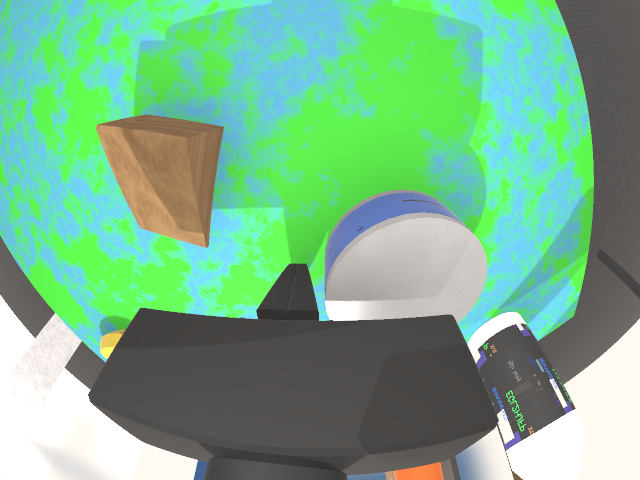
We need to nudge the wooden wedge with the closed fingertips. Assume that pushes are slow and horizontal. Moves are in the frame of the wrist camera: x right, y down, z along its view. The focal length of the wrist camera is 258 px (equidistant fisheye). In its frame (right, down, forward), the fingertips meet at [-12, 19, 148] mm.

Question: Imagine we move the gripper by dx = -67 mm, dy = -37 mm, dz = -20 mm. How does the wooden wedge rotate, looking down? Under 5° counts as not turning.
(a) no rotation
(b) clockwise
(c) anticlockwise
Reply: b

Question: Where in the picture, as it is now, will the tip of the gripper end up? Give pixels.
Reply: [177, 208]

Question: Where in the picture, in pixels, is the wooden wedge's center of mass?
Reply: [163, 171]

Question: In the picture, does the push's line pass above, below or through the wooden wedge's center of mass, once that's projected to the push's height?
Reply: Below it
